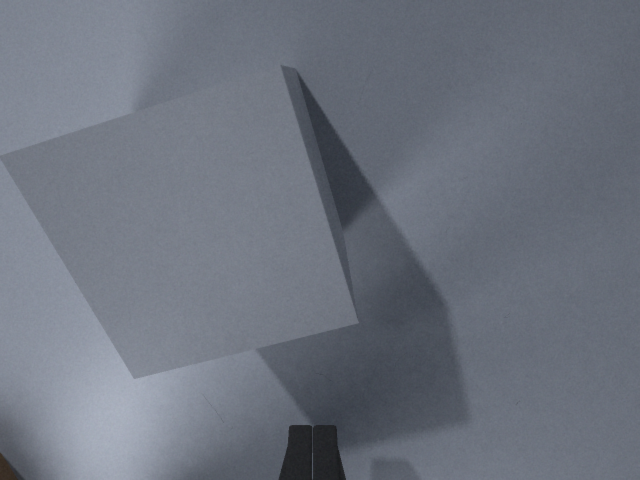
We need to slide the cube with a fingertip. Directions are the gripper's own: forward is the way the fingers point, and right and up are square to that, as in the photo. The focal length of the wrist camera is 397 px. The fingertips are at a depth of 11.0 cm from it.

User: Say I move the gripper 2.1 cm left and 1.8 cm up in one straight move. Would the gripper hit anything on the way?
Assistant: No.

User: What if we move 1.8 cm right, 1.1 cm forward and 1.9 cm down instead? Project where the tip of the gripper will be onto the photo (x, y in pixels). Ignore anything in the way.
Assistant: [366, 451]

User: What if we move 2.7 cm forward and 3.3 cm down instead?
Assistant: [312, 441]
